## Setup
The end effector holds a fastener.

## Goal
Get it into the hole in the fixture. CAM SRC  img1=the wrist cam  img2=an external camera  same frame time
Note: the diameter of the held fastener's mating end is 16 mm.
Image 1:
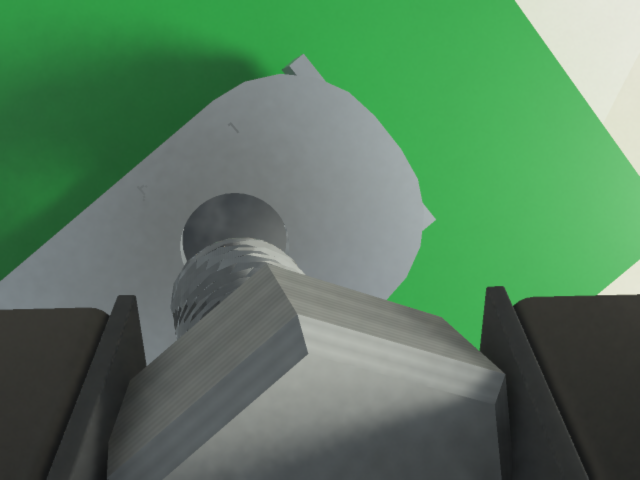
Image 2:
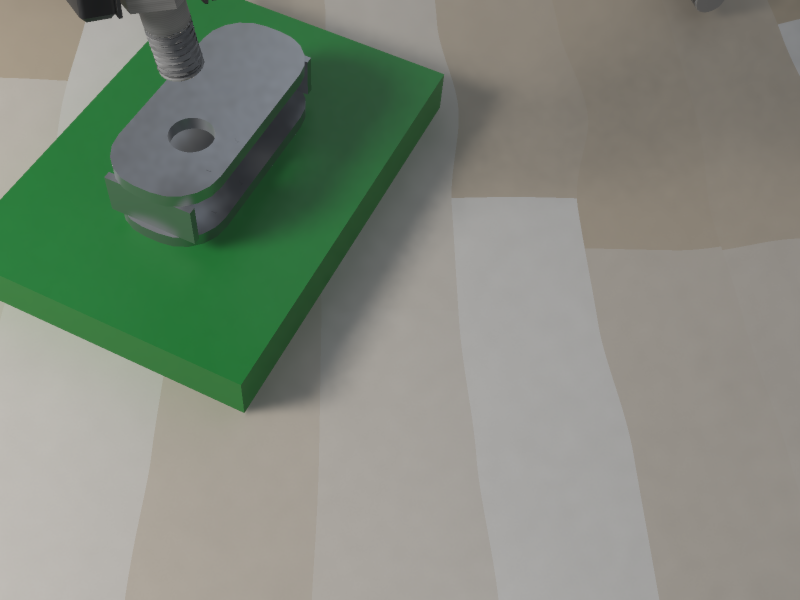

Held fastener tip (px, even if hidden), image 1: (239, 300)
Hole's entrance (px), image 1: (235, 246)
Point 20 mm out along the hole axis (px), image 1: (237, 275)
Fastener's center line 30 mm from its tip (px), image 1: (290, 422)
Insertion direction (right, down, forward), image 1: [-0.12, -0.18, 0.98]
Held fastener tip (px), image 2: (181, 66)
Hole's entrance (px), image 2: (191, 134)
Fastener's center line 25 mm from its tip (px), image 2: (162, 6)
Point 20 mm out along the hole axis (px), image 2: (185, 94)
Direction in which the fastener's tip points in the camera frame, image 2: [0.07, 0.58, 0.81]
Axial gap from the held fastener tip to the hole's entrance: 33.0 mm
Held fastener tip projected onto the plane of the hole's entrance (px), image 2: (191, 134)
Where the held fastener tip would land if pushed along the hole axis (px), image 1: (235, 246)

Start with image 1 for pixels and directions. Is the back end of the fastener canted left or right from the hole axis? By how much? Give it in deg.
Right, 7°

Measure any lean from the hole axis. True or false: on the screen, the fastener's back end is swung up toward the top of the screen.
False

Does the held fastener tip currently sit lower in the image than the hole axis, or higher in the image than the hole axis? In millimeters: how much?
0.0 mm

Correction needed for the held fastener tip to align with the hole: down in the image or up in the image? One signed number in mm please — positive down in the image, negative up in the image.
0.0
